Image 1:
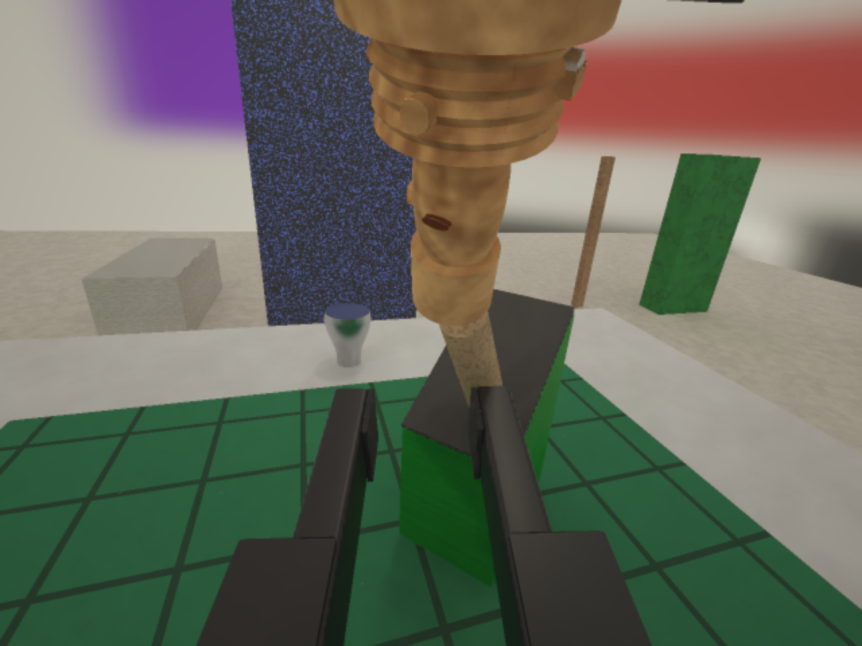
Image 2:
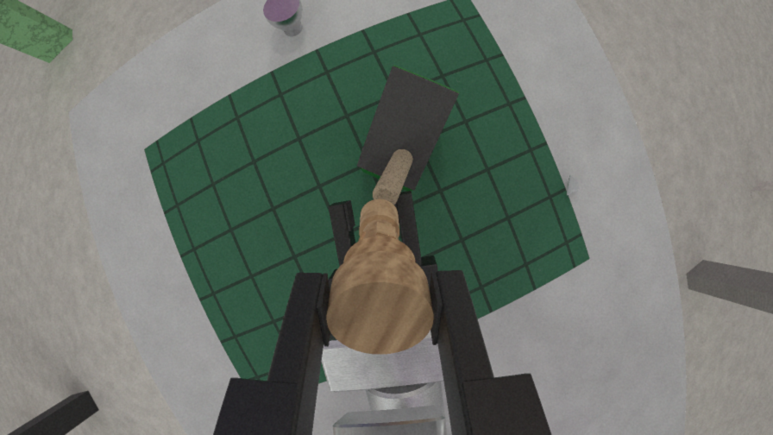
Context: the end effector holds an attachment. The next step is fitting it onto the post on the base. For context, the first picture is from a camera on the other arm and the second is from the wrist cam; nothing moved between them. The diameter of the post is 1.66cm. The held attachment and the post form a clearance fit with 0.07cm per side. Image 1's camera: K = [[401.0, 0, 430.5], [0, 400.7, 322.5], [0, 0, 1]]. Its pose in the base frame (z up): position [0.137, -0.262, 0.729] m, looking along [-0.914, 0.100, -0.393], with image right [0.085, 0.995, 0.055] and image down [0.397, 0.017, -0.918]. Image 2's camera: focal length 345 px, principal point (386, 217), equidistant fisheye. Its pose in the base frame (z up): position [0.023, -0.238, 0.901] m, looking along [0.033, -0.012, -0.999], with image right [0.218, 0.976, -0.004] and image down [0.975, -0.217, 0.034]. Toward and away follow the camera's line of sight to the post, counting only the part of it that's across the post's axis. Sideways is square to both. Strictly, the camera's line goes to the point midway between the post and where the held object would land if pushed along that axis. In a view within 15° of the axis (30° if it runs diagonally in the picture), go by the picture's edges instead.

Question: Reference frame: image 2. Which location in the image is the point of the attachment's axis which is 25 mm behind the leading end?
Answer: (379, 237)
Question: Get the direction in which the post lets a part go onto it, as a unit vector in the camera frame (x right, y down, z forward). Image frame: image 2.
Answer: [0.22, -0.53, 0.82]
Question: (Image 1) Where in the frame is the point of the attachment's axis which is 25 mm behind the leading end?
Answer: (457, 225)
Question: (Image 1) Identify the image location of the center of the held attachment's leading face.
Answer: (451, 296)
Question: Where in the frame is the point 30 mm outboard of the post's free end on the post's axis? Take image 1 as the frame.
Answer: (442, 243)
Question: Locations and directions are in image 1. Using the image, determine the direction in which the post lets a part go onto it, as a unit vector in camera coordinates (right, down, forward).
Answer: [0.23, 0.60, 0.77]
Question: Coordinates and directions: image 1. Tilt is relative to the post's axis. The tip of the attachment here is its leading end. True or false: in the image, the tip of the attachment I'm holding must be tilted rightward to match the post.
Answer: True
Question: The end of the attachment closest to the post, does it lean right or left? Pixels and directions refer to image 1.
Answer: It leans left.
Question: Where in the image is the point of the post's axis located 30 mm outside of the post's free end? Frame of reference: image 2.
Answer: (372, 223)
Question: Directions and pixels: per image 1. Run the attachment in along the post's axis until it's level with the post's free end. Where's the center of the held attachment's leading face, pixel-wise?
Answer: (460, 324)
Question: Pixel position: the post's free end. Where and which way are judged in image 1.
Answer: (461, 313)
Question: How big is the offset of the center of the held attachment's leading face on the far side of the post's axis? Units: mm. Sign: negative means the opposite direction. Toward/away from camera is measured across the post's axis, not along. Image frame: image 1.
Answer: -4.5
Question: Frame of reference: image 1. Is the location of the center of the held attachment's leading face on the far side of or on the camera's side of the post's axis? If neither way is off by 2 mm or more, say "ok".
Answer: Camera's side
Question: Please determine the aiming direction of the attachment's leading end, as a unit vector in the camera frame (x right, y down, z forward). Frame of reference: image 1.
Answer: [-0.01, 0.63, 0.78]
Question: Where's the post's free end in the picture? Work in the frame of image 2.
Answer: (384, 197)
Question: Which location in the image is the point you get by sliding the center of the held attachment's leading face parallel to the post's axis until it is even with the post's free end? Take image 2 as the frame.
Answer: (384, 204)
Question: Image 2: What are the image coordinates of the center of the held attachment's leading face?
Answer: (379, 215)
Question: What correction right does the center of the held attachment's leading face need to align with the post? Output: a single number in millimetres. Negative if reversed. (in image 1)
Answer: 1.5
